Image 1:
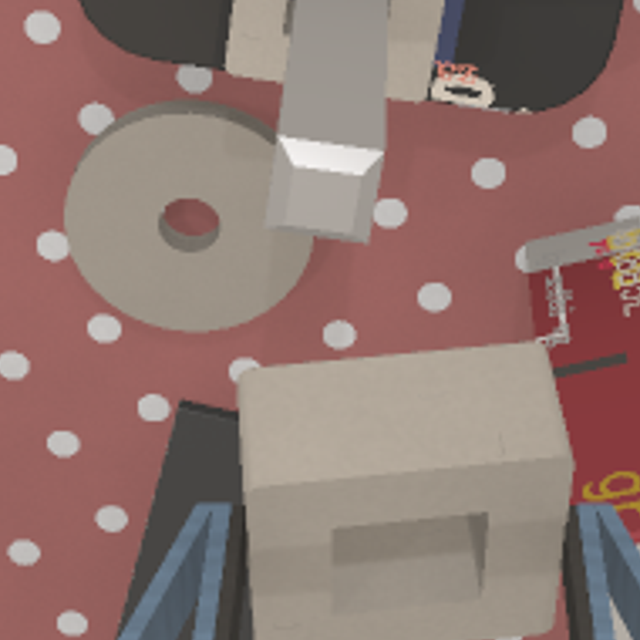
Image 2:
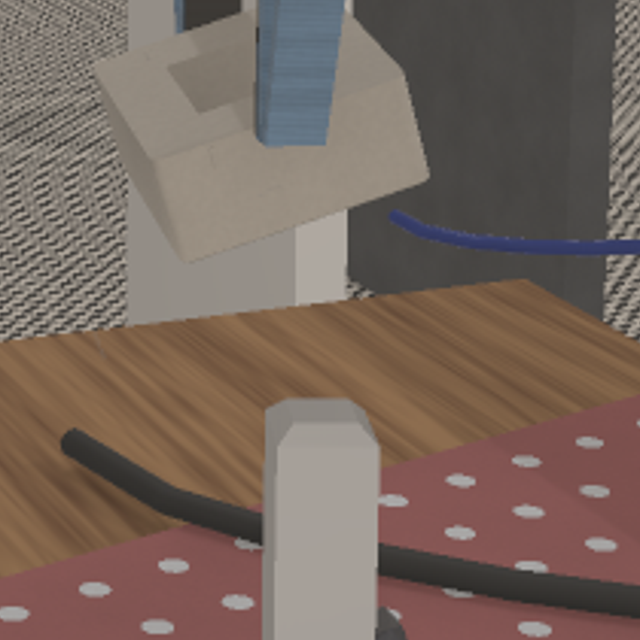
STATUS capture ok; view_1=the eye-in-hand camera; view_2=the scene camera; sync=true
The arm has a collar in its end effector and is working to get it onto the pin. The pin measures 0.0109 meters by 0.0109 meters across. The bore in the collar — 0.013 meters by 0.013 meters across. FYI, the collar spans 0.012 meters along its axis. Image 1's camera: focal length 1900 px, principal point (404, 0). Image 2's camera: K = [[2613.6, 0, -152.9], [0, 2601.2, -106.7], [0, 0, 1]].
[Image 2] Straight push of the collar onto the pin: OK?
Not yet. Swing the collar's tail end 14 degrees right and 13 degrees away from the camera, pivoting on its leading end. Twist it 9 degrees clockwise, as seen from its tail end. Shift the collar 6 mm right and 9 mm away from the camera. Then slide it straight on.
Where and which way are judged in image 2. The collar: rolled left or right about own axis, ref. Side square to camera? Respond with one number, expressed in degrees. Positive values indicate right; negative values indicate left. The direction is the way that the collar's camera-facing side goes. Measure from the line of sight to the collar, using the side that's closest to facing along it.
10
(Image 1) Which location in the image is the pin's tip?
(322, 200)
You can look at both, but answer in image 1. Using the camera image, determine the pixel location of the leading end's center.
(390, 447)
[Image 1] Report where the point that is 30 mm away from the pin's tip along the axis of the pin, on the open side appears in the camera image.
(308, 371)
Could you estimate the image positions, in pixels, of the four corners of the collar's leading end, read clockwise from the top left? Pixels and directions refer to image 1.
(235, 367), (547, 337), (527, 518), (246, 547)
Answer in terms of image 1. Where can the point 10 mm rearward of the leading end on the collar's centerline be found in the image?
(405, 544)
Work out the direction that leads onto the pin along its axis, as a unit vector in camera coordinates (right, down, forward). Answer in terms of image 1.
[0.00, -0.40, 0.92]
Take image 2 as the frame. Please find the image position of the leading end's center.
(269, 170)
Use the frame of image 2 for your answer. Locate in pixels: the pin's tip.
(321, 411)
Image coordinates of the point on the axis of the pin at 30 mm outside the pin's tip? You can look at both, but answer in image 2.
(327, 144)
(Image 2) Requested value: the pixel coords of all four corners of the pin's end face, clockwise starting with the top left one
(285, 399), (349, 399), (358, 423), (293, 422)
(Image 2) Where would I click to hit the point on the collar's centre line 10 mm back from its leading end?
(246, 86)
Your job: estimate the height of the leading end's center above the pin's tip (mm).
30 mm
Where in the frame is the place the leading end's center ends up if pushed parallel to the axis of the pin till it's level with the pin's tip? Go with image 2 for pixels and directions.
(265, 439)
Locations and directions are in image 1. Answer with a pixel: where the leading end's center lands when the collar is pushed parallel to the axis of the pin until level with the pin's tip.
(392, 271)
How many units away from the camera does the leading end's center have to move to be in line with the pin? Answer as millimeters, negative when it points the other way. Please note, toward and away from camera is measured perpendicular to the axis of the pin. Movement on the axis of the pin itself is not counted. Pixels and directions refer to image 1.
-8
